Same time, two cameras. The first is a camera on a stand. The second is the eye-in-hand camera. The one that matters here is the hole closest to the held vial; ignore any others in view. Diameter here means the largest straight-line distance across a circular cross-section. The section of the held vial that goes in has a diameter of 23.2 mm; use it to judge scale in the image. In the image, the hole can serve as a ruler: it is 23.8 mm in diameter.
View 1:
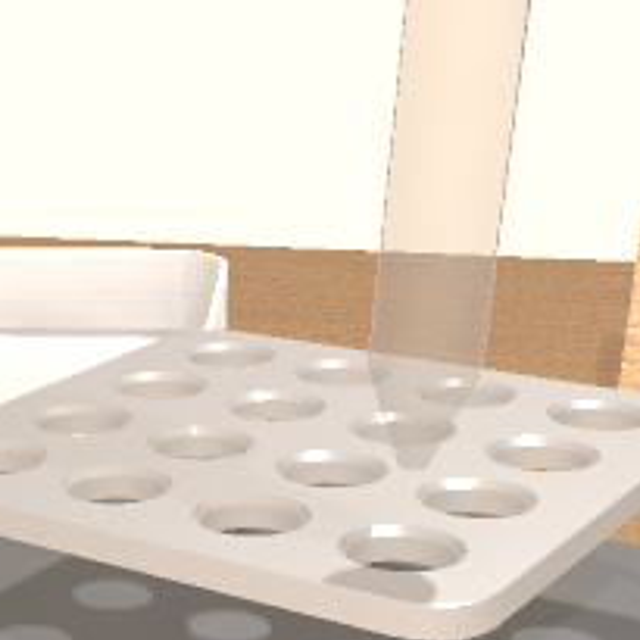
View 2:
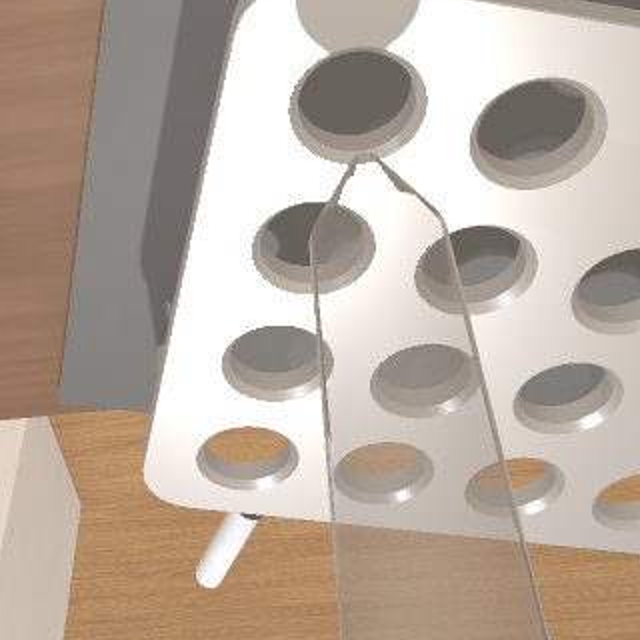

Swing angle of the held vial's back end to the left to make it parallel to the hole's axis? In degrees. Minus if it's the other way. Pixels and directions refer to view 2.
-2

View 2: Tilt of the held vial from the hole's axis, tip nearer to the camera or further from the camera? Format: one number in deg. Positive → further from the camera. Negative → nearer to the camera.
-3
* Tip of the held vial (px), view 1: (412, 466)
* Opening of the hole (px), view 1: (401, 547)
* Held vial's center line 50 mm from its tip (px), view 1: (441, 223)
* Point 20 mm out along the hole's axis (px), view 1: (409, 459)
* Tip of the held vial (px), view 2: (365, 164)
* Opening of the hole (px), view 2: (357, 108)
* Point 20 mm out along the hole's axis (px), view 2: (370, 167)
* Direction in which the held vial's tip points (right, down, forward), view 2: [0.01, -0.64, 0.77]
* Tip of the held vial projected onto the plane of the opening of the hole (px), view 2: (353, 110)
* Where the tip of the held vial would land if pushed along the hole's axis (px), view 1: (405, 547)
